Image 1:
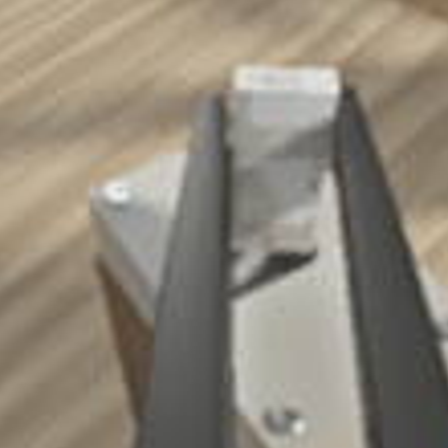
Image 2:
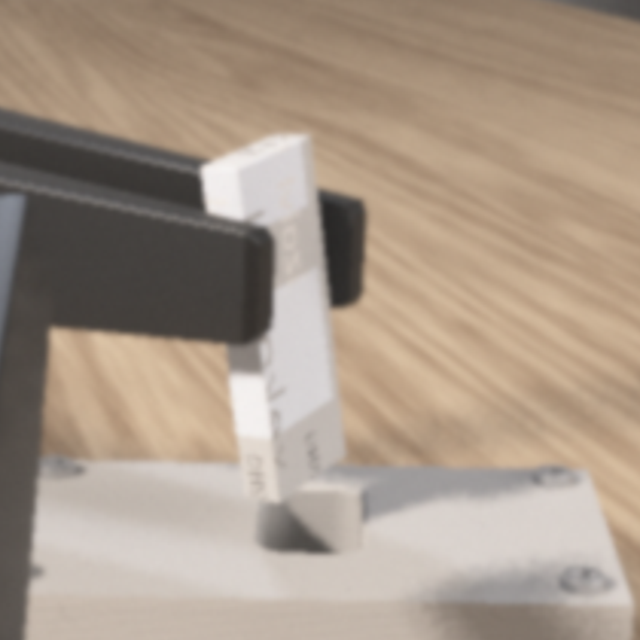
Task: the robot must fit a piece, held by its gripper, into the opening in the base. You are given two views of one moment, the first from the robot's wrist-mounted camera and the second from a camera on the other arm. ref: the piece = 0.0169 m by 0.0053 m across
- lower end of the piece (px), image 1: (269, 241)
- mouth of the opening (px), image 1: (255, 260)
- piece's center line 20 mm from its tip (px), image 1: (276, 173)
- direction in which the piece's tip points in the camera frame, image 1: [-0.06, 0.62, 0.78]
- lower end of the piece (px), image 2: (296, 476)
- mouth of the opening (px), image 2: (312, 517)
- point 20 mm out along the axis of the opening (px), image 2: (314, 372)
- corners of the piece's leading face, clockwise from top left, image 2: (244, 499), (312, 451), (346, 455), (279, 503)
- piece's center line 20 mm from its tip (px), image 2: (279, 331)
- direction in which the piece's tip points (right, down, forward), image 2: [0.11, 0.92, 0.37]
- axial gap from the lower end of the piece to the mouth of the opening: 6.5 mm
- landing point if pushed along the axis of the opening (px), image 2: (296, 522)
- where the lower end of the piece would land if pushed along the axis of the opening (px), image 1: (270, 262)
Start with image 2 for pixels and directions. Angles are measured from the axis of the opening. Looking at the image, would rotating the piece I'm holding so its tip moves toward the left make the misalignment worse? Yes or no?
No
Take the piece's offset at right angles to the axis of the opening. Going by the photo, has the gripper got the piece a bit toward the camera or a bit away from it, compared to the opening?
A bit toward the camera, 2.2 mm.
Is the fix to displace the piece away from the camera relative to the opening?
Yes
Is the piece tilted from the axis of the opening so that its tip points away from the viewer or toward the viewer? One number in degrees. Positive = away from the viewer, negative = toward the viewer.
2
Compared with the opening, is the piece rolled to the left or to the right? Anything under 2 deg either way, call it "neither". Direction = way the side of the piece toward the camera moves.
left
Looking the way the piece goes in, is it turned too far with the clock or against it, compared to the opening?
With it
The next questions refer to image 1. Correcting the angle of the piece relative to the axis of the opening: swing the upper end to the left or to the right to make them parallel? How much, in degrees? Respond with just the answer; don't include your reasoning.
5 deg left
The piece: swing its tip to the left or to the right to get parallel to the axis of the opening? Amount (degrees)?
5 deg right
